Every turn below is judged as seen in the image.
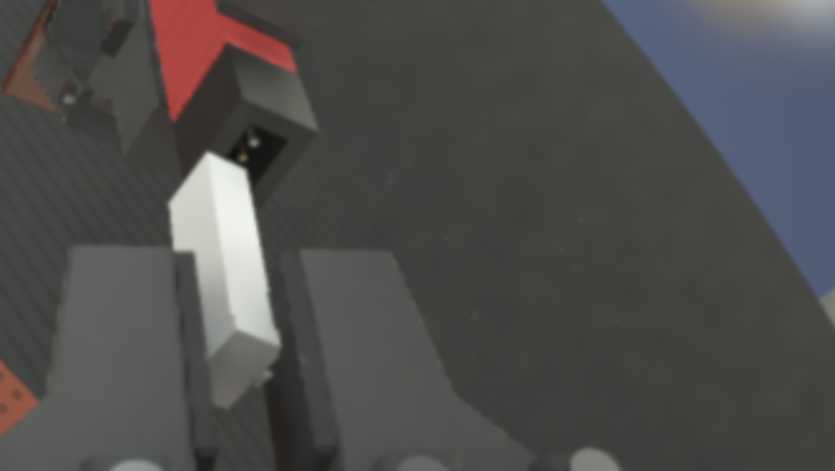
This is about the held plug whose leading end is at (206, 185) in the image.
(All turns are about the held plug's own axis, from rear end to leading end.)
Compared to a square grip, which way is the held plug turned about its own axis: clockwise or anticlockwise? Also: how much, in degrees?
Clockwise, 26 degrees
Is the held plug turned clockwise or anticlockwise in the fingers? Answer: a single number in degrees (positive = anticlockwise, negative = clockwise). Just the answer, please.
-26
